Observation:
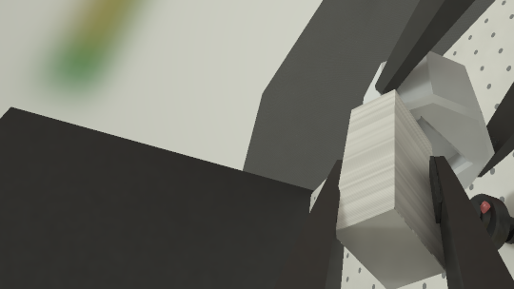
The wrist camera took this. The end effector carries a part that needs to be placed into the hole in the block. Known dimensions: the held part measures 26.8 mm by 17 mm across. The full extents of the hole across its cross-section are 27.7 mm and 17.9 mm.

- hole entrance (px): [426, 155]
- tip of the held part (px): [392, 126]
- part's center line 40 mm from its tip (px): [391, 222]
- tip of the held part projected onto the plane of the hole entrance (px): [392, 124]
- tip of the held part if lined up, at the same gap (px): [427, 158]
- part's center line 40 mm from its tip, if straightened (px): [393, 220]
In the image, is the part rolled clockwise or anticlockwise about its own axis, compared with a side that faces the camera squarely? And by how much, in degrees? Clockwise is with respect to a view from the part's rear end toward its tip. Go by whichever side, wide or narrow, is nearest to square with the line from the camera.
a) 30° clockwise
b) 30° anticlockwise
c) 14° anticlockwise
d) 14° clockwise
b
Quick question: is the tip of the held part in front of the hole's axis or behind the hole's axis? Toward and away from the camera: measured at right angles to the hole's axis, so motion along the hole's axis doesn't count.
in front
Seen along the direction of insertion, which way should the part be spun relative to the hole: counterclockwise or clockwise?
It should be spun counterclockwise.
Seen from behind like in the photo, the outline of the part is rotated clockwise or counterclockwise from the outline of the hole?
clockwise
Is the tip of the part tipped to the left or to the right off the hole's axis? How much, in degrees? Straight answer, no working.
right, 1°
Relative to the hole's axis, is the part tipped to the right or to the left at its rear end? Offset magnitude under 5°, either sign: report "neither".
neither
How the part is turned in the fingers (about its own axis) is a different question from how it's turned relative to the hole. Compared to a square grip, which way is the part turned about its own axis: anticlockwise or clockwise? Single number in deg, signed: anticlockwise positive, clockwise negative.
29
